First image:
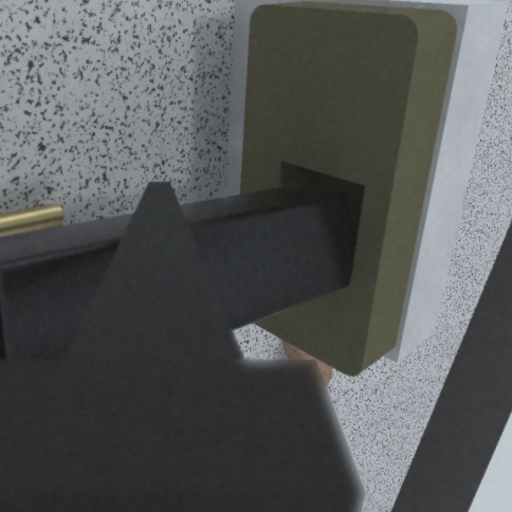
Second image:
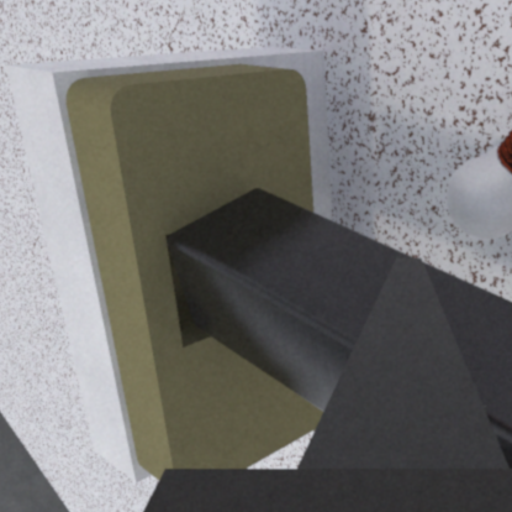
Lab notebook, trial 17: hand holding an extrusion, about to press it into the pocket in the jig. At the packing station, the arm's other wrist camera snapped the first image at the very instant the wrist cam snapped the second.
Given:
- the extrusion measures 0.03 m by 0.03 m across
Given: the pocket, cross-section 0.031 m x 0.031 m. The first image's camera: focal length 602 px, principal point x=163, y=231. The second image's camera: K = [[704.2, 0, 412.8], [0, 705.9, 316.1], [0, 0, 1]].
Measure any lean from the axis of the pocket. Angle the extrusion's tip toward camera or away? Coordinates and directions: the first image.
toward
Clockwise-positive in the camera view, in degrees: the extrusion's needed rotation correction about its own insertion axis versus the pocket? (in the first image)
13.7°
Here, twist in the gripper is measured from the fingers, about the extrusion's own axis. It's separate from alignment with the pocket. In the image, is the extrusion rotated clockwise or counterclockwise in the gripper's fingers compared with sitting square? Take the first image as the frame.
counterclockwise
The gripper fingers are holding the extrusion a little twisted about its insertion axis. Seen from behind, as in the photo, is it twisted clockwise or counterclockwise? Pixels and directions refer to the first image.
Counterclockwise
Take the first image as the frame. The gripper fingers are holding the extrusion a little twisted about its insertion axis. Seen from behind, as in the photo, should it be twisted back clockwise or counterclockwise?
Clockwise
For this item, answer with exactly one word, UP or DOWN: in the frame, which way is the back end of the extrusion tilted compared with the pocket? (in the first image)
UP
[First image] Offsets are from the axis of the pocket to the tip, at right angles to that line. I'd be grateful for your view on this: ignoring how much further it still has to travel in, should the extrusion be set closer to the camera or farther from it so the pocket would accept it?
closer
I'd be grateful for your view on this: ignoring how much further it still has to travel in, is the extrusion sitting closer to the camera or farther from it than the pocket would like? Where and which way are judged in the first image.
farther
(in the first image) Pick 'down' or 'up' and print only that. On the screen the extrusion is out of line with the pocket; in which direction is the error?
down
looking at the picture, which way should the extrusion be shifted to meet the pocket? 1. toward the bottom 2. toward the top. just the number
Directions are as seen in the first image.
2
